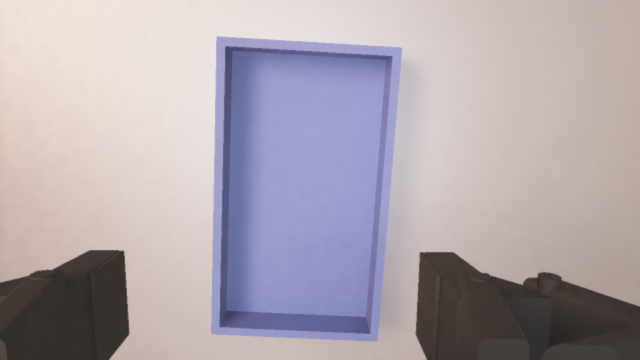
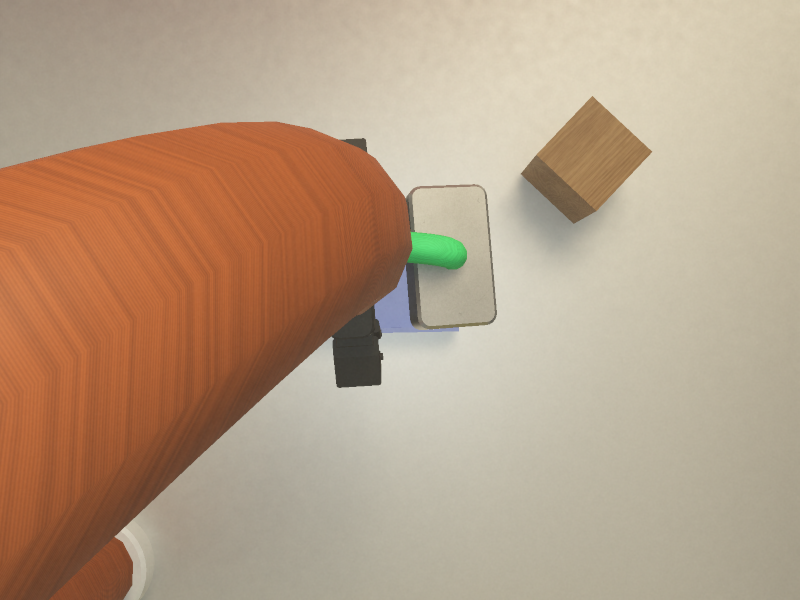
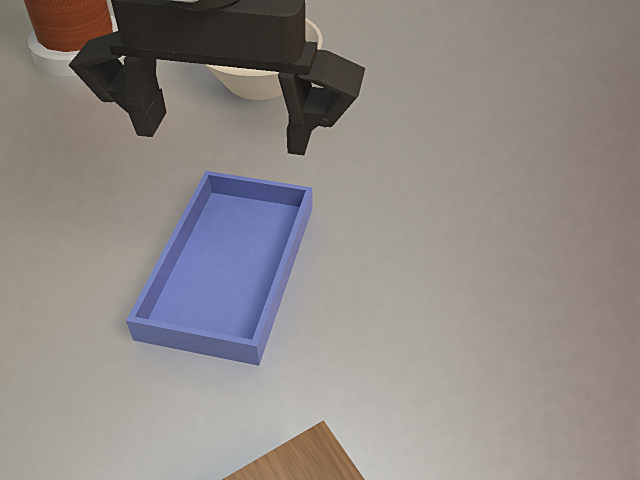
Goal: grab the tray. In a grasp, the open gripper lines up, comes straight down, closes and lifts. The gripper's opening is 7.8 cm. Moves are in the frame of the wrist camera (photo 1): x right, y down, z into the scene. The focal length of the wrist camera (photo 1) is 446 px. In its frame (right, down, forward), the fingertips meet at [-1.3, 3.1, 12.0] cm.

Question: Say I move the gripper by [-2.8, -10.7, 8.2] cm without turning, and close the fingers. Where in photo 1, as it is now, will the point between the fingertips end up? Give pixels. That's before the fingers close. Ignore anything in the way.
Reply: [231, 11]

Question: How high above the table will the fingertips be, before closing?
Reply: 1.3 cm

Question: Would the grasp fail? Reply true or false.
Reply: true

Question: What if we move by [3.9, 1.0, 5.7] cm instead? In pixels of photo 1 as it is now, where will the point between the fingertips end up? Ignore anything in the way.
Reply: [387, 282]

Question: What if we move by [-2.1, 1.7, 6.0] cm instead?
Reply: [236, 298]
